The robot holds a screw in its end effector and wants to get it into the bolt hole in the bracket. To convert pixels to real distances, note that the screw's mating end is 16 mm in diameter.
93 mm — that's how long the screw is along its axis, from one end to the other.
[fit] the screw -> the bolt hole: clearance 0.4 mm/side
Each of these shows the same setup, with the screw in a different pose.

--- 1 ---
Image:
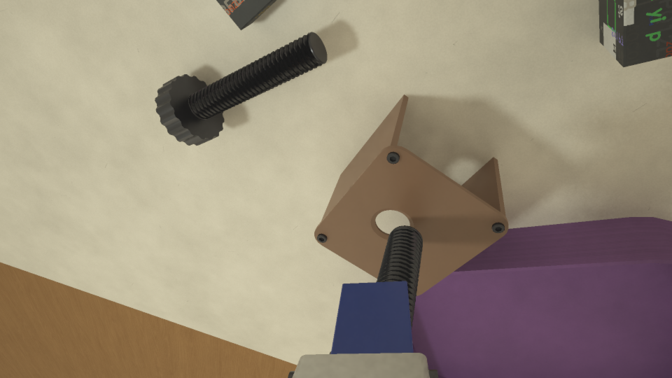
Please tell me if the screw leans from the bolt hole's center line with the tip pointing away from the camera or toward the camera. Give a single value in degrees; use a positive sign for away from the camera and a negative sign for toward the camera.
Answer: +10.5
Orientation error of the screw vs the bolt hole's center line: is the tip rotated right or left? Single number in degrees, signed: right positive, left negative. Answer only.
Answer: +1.8
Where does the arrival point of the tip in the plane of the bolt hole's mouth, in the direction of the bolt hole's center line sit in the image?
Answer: (407, 227)

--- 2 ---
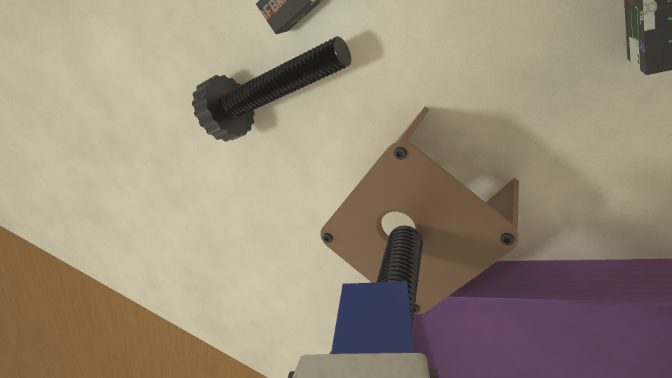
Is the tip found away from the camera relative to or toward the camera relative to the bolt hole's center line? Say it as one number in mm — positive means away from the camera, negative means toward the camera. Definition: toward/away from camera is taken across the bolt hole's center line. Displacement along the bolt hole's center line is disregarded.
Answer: +1.2
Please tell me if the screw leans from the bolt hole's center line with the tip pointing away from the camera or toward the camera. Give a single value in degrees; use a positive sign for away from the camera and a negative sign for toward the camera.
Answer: +4.8
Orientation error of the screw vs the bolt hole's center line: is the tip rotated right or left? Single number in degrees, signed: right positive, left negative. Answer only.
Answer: -6.7
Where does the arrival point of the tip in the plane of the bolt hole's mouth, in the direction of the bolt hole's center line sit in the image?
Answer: (407, 235)
